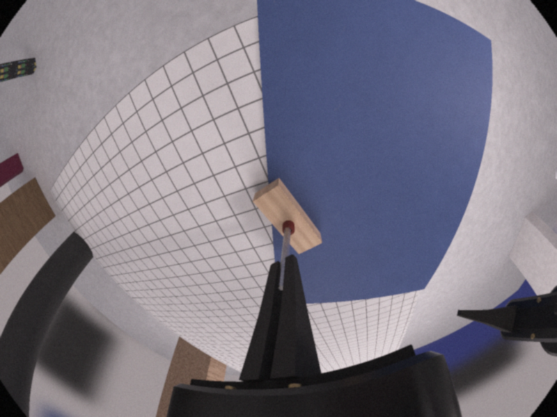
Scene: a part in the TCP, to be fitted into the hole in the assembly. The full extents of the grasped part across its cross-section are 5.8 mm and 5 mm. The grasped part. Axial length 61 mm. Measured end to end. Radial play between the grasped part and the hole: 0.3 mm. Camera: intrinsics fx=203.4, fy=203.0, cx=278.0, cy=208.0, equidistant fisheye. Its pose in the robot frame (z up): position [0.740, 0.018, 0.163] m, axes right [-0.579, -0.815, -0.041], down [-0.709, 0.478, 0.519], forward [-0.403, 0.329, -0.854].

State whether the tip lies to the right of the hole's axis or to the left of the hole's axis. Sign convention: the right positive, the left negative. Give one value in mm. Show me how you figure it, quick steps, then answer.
Tip at (287, 229), hole at (288, 230)
Gap along the axis ≈ 0.3 mm
Pushed straight in, it lands at (287, 229)
Its miss has a component of 1.0 px to the left
Scale that way ≈ 1.16 px/mm
Offset = 1.0 / 1.16 = 0.9 mm
Answer: -0.9

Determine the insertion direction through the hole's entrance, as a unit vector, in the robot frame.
[0.00, 0.00, -1.00]

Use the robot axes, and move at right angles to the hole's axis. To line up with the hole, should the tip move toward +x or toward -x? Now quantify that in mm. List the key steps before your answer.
Move to the right ≈ 0.8 mm, along [-0.56, -0.83, 0.00]
Move away from the viewer ≈ 1.3 mm, along [-0.83, 0.56, 0.00]
x: 0.8 × -0.56 + 1.3 × -0.83 = -1.5 mm
Answer: -x, 1.5 mm

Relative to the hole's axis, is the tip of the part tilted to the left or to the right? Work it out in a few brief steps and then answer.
Tip at (287, 229)
50 mm back along its center line: (283, 275)
If it were straight, that would be at (287, 274)
The difference has a component of 3.8 px to the left
At about 1.49 px/mm, that's 3.8 / 1.49 = 2.6 mm
Its rear end leans asin(2.6 / 50) = 3° that way, so its tip points to the right
Answer: Right

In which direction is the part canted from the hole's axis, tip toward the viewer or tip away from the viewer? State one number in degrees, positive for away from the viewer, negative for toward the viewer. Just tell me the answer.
-1

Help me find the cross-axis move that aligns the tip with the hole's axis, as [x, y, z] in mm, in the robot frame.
[-1.5, 0.0, 0.0]

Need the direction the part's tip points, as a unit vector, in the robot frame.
[-0.01, -0.05, -1.00]

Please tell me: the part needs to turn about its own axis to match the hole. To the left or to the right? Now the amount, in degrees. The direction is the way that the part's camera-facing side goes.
Unclear from this view: somewhere between 13° left and 31° right. A closer look or another angle would help.
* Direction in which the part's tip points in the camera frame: [0.09, -0.53, 0.84]
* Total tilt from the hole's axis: 3°
